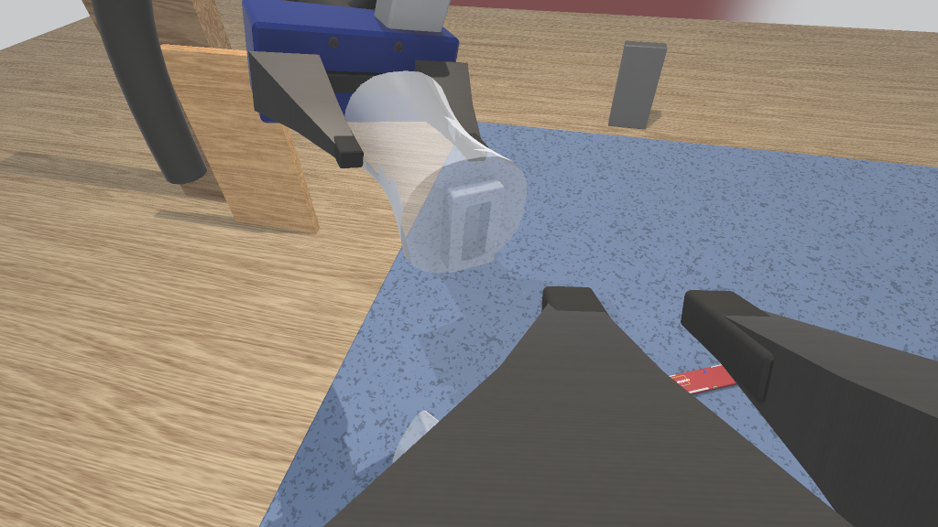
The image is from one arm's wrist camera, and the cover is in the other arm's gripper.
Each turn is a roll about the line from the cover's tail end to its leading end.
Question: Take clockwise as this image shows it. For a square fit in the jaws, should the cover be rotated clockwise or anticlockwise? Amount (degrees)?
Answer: clockwise, 7.3°
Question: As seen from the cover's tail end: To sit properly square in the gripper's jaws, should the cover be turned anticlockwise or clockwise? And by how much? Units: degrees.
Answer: anticlockwise, 7.3°
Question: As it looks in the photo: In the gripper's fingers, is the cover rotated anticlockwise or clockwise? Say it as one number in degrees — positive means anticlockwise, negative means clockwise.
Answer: 7.3
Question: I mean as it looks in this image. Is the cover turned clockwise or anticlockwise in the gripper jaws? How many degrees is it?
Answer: anticlockwise, 7.3°
